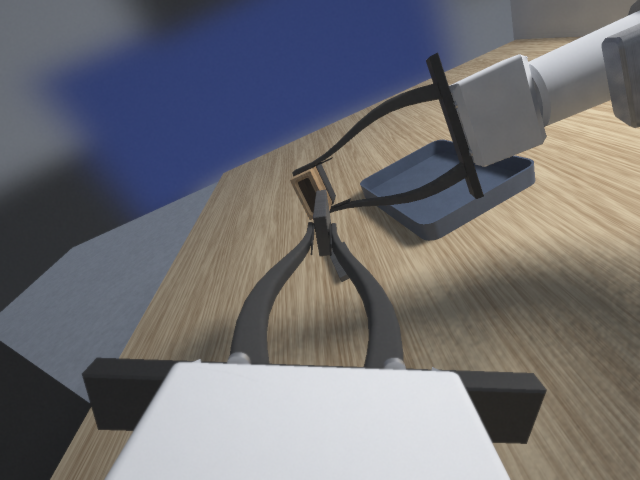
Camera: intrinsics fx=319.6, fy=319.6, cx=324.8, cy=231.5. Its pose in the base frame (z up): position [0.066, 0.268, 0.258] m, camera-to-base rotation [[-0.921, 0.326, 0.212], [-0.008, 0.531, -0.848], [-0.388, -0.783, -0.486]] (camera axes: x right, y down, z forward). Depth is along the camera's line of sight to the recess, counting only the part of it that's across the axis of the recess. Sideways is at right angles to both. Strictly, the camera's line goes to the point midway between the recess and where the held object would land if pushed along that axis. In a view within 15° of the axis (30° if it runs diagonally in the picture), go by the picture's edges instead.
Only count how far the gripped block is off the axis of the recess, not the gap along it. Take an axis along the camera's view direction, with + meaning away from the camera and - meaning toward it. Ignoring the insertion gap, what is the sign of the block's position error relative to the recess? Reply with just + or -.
+
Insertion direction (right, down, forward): [0.10, -0.34, 0.94]

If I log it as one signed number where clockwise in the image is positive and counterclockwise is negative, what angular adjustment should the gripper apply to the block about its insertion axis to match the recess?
-17°
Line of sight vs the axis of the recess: 16°

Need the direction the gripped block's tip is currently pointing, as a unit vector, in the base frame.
[0.08, -0.98, -0.18]
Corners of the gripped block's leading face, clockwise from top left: [316, 191], [325, 190], [330, 220], [321, 221]
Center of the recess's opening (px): [310, 196]

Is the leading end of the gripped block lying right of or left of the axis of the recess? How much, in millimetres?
Right, 13 mm

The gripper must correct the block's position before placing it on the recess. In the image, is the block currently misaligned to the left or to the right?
To the right
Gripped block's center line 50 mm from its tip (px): [322, 228]

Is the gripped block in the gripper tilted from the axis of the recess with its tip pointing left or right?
Left

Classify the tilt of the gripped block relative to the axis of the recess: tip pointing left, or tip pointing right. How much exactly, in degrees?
Left, 5°

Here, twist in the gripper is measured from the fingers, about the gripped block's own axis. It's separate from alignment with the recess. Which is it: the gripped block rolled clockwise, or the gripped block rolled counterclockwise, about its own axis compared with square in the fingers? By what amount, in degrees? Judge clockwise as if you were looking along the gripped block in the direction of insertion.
Counterclockwise, 11°
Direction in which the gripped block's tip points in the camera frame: [0.00, -0.35, 0.94]
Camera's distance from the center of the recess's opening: 24.9 cm
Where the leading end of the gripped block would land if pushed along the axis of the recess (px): [324, 205]

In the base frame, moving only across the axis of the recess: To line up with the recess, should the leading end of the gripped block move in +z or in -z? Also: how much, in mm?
+z, 10 mm
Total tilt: 5°
